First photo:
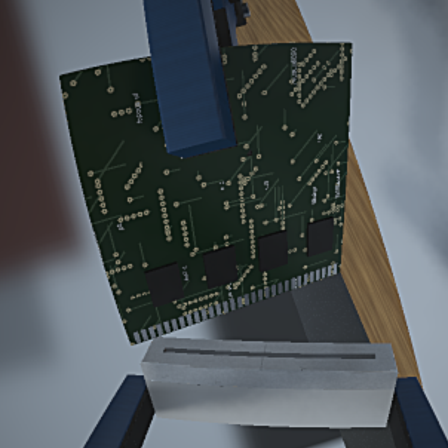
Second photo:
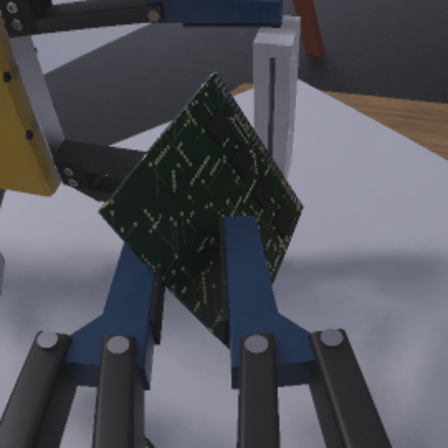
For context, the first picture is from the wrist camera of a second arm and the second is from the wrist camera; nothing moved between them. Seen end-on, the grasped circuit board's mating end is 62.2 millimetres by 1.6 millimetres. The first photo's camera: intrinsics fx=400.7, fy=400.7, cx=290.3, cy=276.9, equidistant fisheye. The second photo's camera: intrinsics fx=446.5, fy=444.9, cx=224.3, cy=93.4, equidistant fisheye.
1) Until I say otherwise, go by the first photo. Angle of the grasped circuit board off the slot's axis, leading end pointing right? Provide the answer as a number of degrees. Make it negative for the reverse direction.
1
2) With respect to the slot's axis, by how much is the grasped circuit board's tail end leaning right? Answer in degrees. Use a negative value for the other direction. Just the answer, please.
-1
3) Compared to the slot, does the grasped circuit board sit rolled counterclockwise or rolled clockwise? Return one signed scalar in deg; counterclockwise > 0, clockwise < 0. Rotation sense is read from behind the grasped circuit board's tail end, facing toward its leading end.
32
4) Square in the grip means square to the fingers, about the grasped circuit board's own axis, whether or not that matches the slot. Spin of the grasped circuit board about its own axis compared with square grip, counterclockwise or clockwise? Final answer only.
counterclockwise
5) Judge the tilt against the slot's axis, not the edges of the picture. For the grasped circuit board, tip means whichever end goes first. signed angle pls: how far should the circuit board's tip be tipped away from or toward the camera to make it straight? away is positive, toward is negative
-8°
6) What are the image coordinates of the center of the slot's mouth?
(267, 354)
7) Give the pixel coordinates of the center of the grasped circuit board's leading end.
(242, 305)
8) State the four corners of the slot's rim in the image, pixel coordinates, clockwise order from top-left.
(166, 347), (373, 354), (374, 358), (164, 352)
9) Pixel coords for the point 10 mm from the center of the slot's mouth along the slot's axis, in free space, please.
(265, 326)
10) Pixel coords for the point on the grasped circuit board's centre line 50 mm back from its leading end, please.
(225, 116)
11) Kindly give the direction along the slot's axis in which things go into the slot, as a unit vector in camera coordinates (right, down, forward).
[0.00, 0.88, 0.48]
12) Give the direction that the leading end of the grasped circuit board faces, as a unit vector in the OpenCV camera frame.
[0.01, 0.81, 0.59]
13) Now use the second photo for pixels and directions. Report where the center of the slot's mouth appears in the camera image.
(270, 128)
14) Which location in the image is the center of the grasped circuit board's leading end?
(262, 144)
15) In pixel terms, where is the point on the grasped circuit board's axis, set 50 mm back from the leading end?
(200, 255)
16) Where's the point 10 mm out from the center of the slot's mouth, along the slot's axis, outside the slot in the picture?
(265, 145)
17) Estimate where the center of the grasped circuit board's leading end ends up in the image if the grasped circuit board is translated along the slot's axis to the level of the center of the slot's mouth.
(270, 116)
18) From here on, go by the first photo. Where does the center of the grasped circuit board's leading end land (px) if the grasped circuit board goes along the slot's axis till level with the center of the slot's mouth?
(246, 354)
